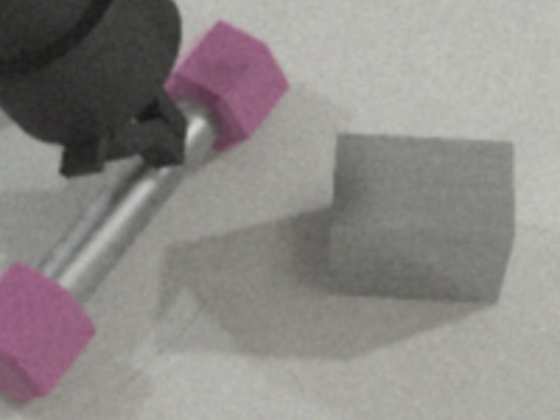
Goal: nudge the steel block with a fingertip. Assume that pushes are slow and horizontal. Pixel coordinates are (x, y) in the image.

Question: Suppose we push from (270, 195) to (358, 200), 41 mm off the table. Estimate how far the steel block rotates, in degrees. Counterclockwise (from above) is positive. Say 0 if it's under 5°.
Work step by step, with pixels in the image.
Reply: In the image, it goes mostly right.
The center of mass is at (418, 220). Projected to the push's height, it's at (420, 204).
The push's line passes through the center of mass.
Pushing right, through the center of mass, slides it with almost no turn.
Answer: 0
